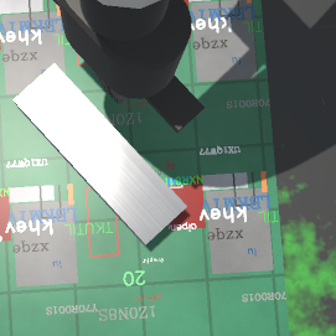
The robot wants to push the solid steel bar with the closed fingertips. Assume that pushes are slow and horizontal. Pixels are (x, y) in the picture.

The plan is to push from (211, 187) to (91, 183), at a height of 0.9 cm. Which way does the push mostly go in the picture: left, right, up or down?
left

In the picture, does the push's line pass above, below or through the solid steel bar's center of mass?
Below it

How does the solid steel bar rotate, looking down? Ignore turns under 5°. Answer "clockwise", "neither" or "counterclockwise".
clockwise
